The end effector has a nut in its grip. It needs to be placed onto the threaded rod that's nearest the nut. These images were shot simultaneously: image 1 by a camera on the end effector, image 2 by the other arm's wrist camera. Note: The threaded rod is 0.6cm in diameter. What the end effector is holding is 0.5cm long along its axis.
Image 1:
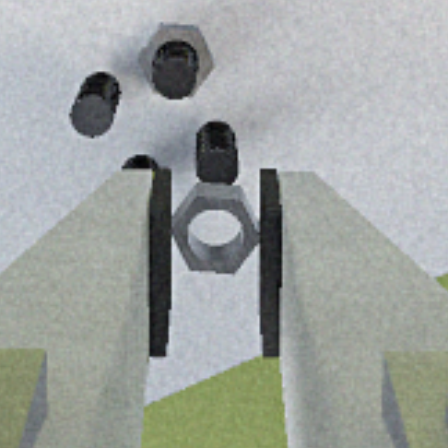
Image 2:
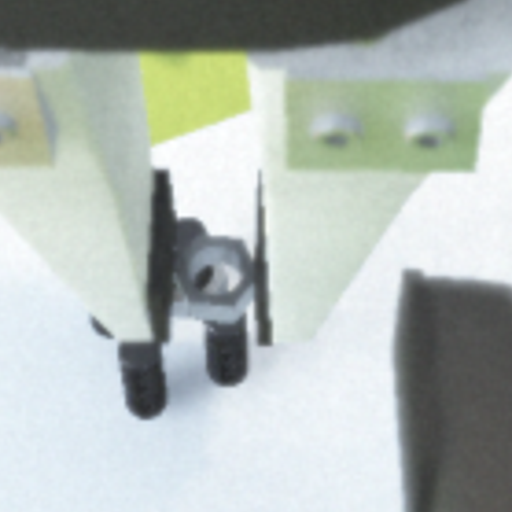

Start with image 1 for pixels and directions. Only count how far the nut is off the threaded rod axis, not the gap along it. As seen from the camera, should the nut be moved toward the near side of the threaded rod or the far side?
near
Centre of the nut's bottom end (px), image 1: (215, 219)
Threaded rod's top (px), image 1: (217, 169)
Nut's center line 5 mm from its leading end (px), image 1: (215, 235)
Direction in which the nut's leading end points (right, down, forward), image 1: [0.01, -0.20, 0.98]
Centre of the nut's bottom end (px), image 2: (218, 287)
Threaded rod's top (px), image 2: (225, 315)
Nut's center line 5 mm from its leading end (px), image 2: (216, 270)
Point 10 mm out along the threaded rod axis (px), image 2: (222, 278)
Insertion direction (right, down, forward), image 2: [0.02, 0.57, 0.82]
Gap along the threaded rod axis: 13 mm
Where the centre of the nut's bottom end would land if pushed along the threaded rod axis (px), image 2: (220, 333)
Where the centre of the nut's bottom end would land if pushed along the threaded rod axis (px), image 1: (214, 189)
